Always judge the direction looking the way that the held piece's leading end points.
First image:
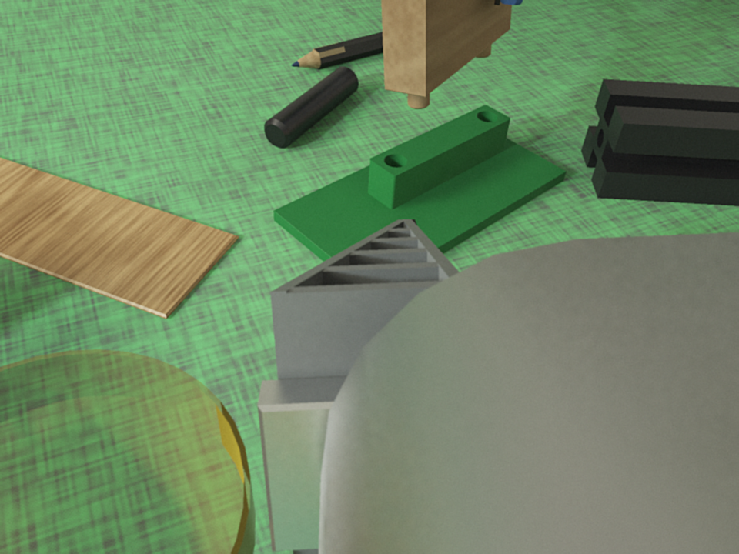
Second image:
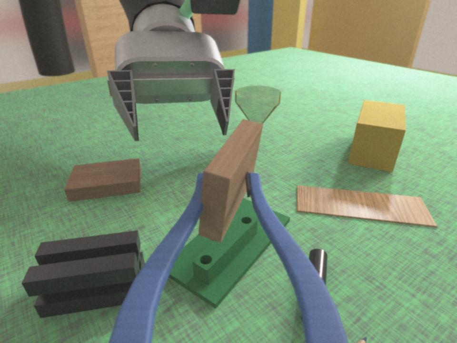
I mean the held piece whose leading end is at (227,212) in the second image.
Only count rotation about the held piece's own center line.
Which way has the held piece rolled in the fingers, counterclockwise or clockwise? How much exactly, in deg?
20° clockwise
